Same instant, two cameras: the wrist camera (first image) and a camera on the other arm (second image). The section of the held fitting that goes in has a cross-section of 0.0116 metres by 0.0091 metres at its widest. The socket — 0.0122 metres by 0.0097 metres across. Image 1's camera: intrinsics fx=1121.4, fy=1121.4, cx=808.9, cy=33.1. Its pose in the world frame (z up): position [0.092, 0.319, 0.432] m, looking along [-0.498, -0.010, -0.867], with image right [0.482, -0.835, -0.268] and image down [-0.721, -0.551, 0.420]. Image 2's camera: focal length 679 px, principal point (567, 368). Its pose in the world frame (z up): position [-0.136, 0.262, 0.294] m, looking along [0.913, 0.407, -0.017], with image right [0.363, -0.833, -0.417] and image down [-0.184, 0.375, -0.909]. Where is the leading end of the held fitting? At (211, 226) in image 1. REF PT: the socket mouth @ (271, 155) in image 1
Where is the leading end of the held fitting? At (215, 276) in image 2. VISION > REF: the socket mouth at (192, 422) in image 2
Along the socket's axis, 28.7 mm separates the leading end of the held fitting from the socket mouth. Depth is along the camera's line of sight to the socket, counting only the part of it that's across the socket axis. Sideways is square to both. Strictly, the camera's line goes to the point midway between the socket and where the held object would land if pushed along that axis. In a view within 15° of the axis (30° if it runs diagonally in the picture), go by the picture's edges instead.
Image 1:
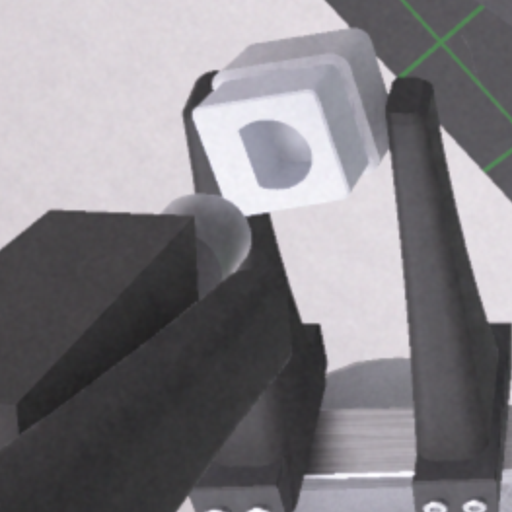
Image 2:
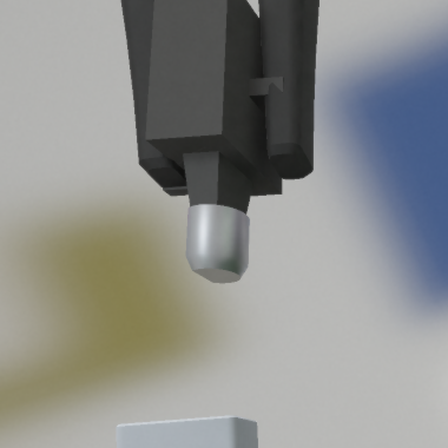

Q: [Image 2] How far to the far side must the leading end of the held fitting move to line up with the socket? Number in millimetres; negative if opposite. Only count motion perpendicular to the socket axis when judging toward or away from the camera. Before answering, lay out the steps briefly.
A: Image 2: tip at (215, 276), socket at (192, 422)
Image 1: tip at (211, 226), socket at (271, 155)
Let g be the gap along the axis, d the offset away from image 2's camera, and s the offset to the right in image 2
s ≈ 4.9 mm
In image 2 it looks 28.5 mm out along the axis: 1.0 g - 0.07 d = 28.5
In image 1 it looks -0.2 mm across the axis (right is positive): -0.9 d + 0.43 s = -0.2
Solving: g = 28.7 mm, d = 2.6 mm
=> -2.6
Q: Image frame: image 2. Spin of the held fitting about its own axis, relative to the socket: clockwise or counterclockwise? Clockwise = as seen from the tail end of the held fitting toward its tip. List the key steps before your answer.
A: Across its tip, its midline runs from (198, 277) to (233, 274)
Matched to the socket, that would run from (196, 275) to (234, 276)
So it's rolled about 15° clockwise
=> Clockwise
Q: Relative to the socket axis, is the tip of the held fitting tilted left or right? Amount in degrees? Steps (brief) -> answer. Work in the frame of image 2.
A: Tip at (215, 276)
50 mm back along its center line: (224, 50)
If it were straight, that would be at (205, 38)
The difference has a component of 19.6 px right
At about 5.48 px/mm, that's 19.6 / 5.48 = 3.6 mm
Its tail end leans asin(3.6 / 50) = 4° that way, so its tip points left
=> Left, 4°
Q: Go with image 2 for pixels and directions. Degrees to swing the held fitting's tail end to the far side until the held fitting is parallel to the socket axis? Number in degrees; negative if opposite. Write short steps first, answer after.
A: Tip at (215, 276)
50 mm back along its center line: (224, 50)
If it were straight, that would be at (205, 38)
The difference has a component of 7.8 px to the far side
At about 2.67 px/mm, that's 7.8 / 2.67 = 2.9 mm
Its tail end leans asin(2.9 / 50) = 3° that way, so its tip points to the near side
=> -3
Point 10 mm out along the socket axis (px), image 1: (245, 186)
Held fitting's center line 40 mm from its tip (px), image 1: (45, 411)
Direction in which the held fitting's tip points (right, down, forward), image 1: [-0.12, -0.28, 0.95]
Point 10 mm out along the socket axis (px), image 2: (190, 369)
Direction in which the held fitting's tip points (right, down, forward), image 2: [0.06, 0.98, -0.19]
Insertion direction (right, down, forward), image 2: [0.10, 0.99, -0.11]
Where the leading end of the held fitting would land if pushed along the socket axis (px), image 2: (221, 421)
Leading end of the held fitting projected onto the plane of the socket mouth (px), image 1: (291, 129)
